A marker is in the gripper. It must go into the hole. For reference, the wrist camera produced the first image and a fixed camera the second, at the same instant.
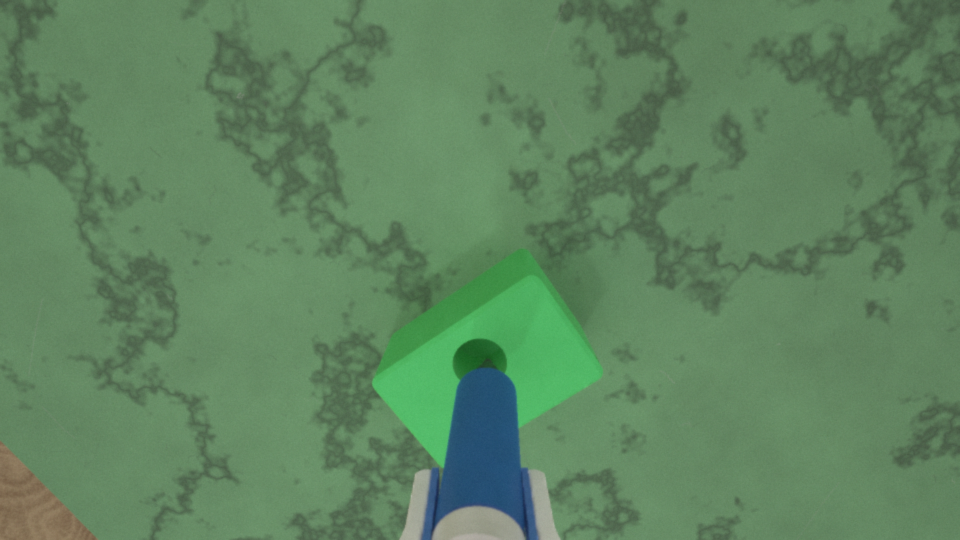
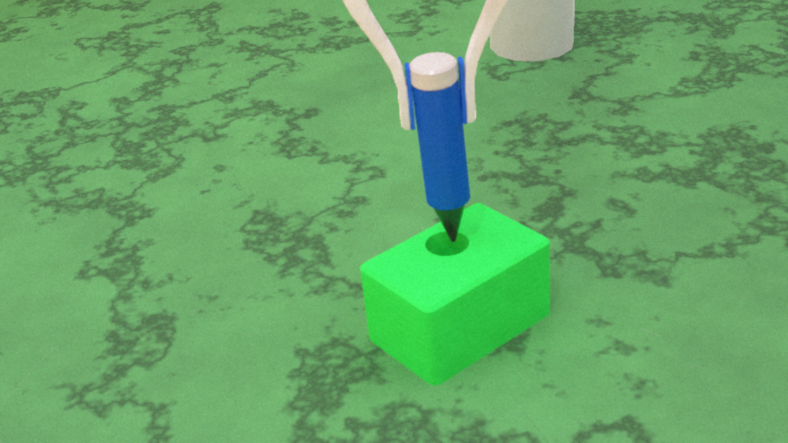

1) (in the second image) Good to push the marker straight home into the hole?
Not yet. Tilt the marker's tail end 2° to the right, pivoting on its leading end. Shift the marker 2.7 mm to the left and 1.4 mm nearer to the camera. Then slide it straight in.
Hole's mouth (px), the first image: x=479, y=363
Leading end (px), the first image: x=487, y=360
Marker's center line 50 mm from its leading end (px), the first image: x=483, y=453
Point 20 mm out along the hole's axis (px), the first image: x=479, y=393
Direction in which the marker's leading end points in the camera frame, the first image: [0.04, -0.29, 0.96]
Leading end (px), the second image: x=453, y=240
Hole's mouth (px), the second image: x=447, y=243
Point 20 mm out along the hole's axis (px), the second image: x=444, y=204
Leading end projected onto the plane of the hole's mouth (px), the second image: x=453, y=241
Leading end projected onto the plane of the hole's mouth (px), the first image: x=487, y=360

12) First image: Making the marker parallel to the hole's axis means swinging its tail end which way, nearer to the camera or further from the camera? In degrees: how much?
Nearer, 1°
